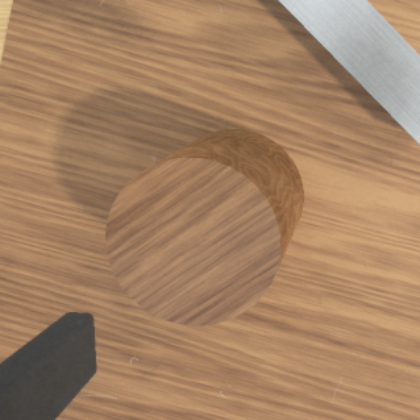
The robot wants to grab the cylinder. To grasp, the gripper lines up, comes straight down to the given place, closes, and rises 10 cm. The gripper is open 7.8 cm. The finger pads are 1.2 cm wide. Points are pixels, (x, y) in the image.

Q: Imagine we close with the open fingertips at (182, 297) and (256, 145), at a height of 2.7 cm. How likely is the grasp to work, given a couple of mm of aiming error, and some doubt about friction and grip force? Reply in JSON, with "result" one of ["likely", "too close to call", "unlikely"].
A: {"result": "too close to call"}
